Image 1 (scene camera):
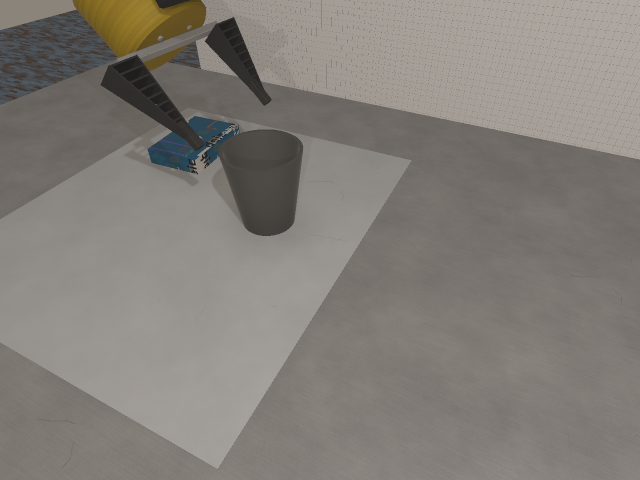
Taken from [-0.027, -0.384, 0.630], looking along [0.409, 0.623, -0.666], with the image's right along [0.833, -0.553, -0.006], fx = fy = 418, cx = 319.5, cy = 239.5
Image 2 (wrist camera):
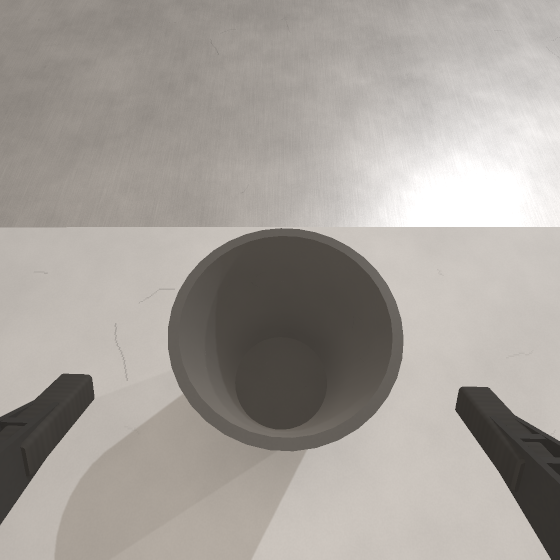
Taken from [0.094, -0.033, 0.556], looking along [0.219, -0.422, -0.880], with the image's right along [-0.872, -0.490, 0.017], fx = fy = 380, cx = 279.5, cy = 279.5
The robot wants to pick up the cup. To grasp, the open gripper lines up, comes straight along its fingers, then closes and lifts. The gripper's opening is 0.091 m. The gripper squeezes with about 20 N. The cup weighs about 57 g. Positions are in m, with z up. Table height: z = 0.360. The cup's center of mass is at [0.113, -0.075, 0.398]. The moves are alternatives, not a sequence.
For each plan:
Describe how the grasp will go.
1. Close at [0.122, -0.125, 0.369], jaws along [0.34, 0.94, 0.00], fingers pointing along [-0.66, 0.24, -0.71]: A finger hits the cup on the way in.
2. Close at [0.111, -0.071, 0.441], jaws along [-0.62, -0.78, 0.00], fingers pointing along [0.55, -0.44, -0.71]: It's held firmly, and lifts cleanly.
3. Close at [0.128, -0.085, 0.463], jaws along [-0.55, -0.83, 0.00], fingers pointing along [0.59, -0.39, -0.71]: The fingers miss it, and close on air.
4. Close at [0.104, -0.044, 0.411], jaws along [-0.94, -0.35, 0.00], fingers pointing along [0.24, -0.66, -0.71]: A finger catches its edge, and pushes it aside.
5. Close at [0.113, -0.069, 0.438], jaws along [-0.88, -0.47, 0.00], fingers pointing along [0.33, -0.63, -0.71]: It's held firmly, and lifts cleanly.
